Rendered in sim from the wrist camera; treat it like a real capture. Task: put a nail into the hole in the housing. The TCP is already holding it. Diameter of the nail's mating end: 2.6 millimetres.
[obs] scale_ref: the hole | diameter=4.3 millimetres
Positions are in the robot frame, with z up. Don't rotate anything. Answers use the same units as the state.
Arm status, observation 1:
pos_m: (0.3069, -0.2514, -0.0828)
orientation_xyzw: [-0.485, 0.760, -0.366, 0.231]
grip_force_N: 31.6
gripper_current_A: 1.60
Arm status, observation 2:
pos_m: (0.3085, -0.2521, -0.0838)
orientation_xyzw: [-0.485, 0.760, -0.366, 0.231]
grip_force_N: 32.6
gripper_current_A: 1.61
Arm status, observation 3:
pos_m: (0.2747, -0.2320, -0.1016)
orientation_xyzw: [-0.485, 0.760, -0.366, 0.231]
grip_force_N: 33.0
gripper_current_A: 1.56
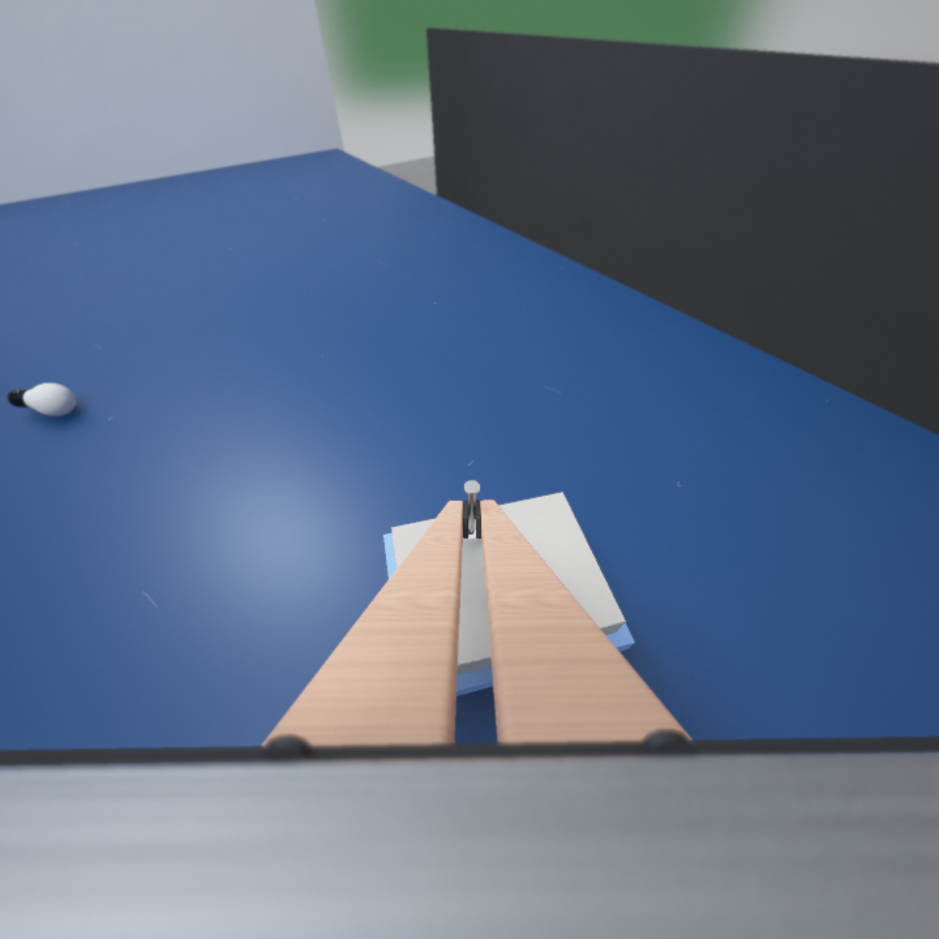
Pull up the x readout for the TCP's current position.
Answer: 0.2747 m

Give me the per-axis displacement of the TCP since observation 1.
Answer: (-0.0322, 0.0194, -0.0188)

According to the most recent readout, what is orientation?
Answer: [-0.485, 0.760, -0.366, 0.231]
